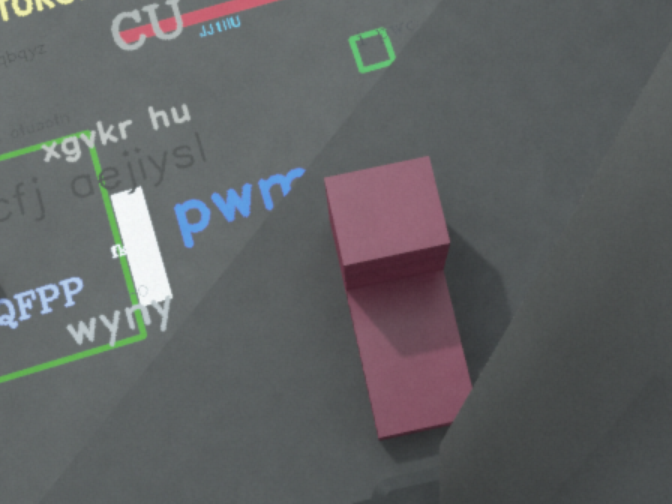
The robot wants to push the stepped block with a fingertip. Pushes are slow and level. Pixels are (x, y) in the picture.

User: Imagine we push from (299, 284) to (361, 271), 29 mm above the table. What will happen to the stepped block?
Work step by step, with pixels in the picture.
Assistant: In the picture, it goes mostly right.
The center of mass is at (393, 268).
The push's line passes through the center of mass.
Pushing right, through the center of mass, slides it with almost no turn.
Answer: It slides along with almost no turn.
